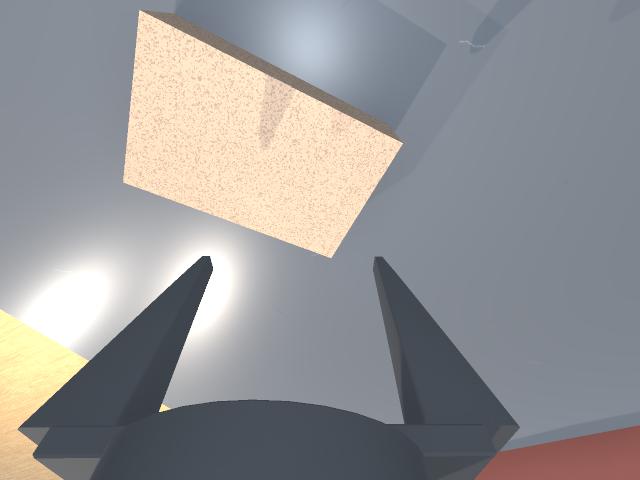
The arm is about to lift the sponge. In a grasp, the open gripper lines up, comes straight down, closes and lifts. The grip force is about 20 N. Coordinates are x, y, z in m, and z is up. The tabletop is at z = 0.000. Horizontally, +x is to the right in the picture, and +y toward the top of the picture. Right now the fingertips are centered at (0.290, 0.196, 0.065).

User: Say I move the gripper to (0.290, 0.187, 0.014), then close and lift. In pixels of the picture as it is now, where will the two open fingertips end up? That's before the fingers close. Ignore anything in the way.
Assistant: (240, 219) and (358, 219)

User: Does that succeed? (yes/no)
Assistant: no

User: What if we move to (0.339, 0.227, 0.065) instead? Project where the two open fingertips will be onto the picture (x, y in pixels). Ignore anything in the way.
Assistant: (329, 196) and (516, 197)

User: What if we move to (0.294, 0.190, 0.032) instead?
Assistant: (239, 232) and (370, 232)
